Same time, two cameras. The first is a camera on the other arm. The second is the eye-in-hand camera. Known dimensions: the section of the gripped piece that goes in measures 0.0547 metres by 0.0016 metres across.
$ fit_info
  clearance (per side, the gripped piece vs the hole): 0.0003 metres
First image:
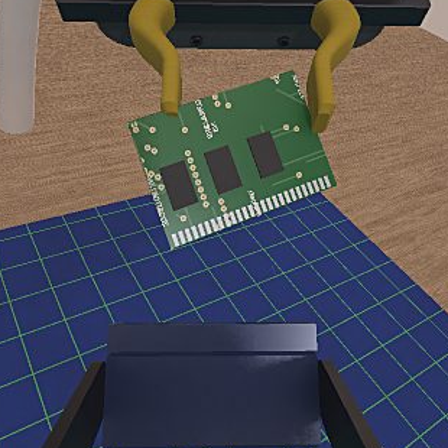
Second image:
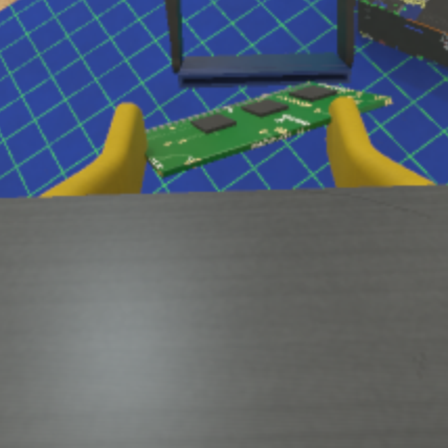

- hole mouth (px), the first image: (212, 323)
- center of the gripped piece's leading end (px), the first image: (257, 216)
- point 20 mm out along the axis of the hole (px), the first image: (212, 250)
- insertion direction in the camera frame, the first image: [0.00, 0.97, -0.24]
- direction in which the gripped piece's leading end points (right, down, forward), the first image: [0.34, 0.94, -0.08]
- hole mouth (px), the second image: (265, 79)
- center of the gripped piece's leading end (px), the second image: (224, 109)
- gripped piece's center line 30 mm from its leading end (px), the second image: (268, 127)
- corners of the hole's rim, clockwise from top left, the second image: (182, 78), (346, 73), (346, 79), (183, 84)
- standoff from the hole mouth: 3.00 cm
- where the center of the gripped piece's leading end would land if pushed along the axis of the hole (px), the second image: (225, 82)
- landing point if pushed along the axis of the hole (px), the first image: (259, 322)
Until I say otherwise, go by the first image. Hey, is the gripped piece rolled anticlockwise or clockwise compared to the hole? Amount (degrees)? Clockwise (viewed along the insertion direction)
anticlockwise, 10°
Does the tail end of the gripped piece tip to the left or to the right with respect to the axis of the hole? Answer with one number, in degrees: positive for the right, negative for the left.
-19
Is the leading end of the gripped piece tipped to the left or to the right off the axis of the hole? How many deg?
right, 19°
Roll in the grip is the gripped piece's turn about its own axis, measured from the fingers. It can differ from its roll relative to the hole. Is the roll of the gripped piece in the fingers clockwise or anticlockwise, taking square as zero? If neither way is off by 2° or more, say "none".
anticlockwise
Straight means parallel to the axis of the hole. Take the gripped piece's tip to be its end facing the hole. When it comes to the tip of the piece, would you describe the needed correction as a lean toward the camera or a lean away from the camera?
Toward
